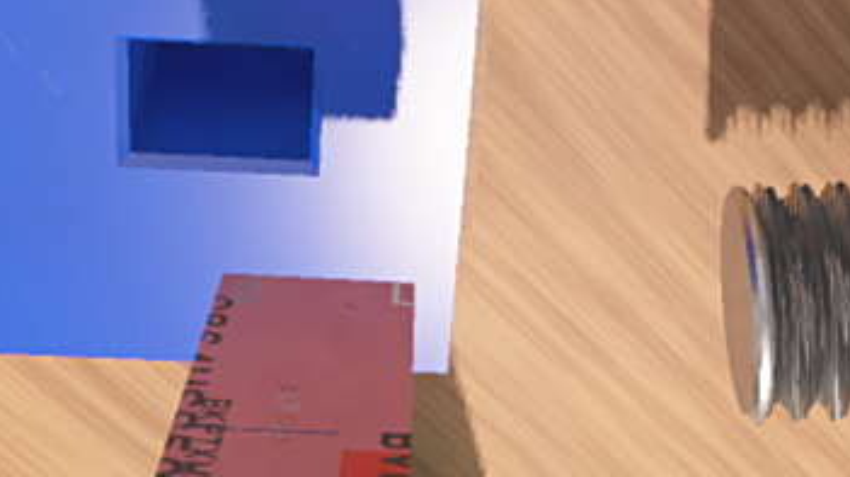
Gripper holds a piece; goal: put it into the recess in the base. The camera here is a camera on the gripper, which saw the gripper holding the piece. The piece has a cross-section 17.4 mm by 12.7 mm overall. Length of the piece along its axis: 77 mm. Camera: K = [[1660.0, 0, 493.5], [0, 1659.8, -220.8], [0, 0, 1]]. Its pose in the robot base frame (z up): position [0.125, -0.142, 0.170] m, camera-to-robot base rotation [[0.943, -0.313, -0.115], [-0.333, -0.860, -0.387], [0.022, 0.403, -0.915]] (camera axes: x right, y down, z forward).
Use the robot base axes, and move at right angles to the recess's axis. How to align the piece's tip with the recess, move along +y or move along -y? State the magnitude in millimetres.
14.7 mm +y

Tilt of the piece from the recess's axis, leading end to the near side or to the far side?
Far side

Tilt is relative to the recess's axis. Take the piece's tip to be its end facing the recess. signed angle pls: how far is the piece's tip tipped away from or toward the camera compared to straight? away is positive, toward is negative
+19°

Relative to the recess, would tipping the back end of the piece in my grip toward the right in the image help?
Yes

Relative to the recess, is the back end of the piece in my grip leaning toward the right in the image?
No

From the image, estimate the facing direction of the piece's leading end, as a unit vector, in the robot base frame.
[-0.12, -0.31, -0.94]

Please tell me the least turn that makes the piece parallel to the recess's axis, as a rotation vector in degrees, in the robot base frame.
[18, -7, 0]

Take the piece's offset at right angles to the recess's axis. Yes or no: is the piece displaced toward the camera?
No

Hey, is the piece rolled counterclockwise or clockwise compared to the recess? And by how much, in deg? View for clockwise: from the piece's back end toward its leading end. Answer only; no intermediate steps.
0°

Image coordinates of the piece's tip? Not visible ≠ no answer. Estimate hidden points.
(316, 342)

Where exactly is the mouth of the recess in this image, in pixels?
(219, 107)

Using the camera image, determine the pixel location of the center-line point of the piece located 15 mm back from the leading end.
(303, 419)

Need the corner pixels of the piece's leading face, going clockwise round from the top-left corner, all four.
(230, 277), (408, 286), (400, 407), (224, 399)

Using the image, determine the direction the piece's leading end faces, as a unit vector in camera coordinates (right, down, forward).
[-0.04, -0.08, 1.00]

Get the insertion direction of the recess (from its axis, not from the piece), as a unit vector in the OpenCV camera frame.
[-0.02, -0.40, 0.91]

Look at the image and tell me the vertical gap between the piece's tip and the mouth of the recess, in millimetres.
20.0

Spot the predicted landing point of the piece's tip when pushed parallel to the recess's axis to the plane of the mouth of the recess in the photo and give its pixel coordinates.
(331, 202)
